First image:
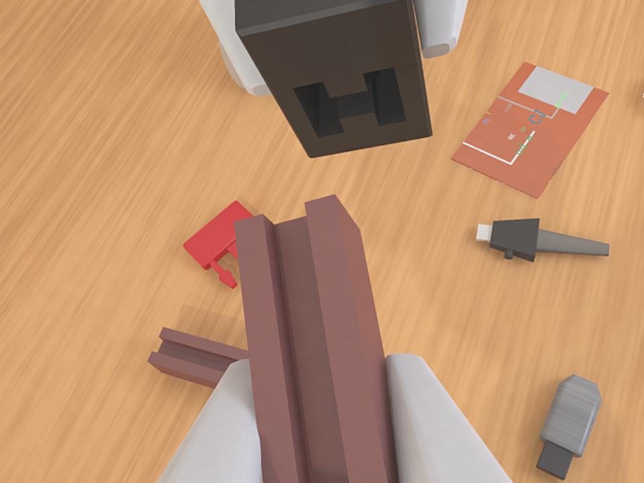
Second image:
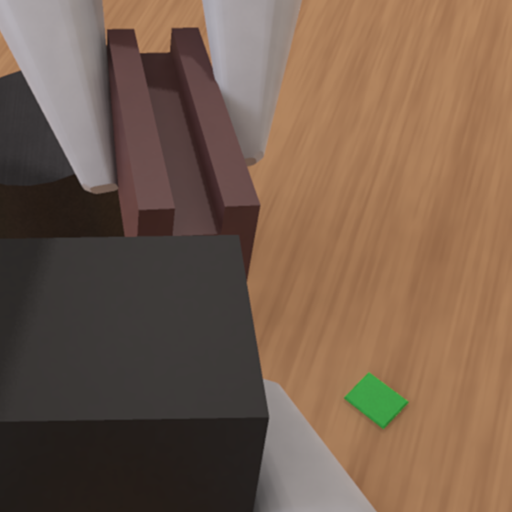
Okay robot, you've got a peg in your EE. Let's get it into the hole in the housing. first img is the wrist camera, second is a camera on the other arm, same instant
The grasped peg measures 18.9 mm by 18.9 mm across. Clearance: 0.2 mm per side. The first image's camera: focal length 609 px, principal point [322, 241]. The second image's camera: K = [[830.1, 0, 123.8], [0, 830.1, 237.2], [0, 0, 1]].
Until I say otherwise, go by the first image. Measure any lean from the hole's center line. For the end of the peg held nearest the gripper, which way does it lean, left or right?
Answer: right
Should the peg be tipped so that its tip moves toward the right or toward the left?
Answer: Its tip should move toward the right.
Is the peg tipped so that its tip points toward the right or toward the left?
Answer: Its tip points toward the left.
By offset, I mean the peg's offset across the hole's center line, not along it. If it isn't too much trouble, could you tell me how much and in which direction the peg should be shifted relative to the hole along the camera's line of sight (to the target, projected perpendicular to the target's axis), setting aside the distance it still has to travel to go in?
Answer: 1.8 mm toward the camera
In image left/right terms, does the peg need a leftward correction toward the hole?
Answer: No
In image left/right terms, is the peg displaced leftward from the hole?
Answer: Yes
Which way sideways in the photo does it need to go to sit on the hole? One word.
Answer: right
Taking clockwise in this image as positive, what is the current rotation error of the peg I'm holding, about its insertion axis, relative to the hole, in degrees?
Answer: -3°
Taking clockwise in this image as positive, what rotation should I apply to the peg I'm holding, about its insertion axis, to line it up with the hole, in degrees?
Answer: +3°
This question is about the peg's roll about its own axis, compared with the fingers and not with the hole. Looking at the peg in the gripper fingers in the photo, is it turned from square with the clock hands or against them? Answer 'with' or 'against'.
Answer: against
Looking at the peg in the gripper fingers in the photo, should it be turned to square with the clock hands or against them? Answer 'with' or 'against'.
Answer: with
